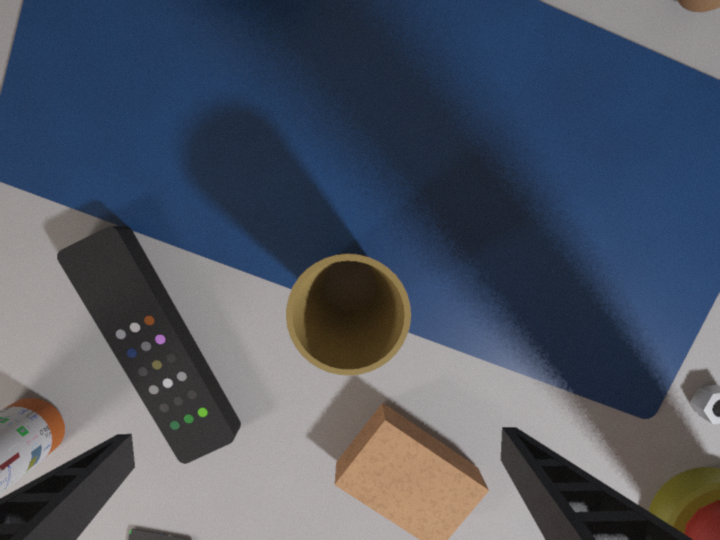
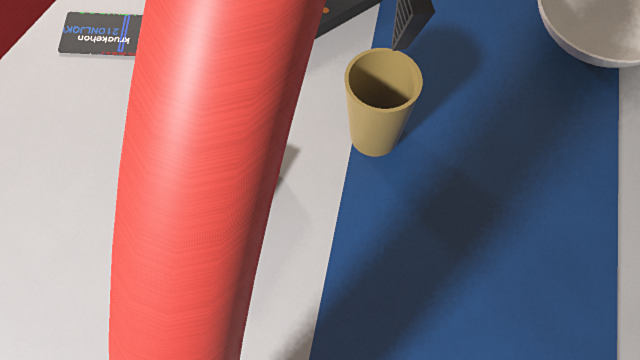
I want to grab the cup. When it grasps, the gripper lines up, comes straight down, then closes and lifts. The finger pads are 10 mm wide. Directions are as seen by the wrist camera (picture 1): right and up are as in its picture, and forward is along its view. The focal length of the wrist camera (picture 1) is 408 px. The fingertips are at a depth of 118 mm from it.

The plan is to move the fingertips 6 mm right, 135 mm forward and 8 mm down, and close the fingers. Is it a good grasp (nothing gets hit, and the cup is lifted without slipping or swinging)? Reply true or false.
false

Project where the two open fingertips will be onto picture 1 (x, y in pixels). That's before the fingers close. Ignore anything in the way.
[264, 367] and [436, 364]

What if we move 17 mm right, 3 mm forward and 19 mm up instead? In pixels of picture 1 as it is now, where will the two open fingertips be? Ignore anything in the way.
[195, 383] and [553, 377]

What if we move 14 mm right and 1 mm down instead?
[183, 452] and [550, 445]

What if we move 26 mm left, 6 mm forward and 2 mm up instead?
[58, 434] and [409, 428]

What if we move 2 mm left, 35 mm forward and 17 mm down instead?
[181, 454] and [464, 449]
